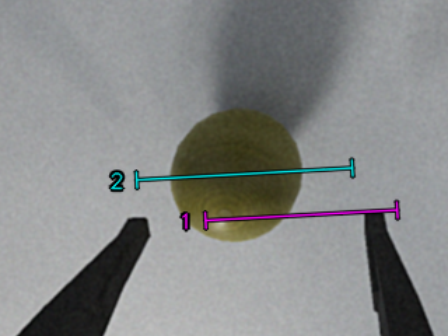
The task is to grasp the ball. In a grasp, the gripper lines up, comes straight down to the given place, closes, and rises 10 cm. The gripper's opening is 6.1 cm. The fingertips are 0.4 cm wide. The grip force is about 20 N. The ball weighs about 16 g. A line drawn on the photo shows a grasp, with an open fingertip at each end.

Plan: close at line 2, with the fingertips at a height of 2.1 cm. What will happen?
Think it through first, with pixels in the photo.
Open fingertips: (136, 180) and (352, 167)
Way in: clear.
The fingers overlap it by 1.6 cm from their tips.
Width at the pads: 3.5 cm
Once gripped, the pads press on it about 10° from head-on.
Weight: about 16 g
Center of mass: (238, 172), 0.2 cm horizontally from the middle of where it's gripped
The pads can hold that.
Answer: It's held firmly, and lifts cleanly.
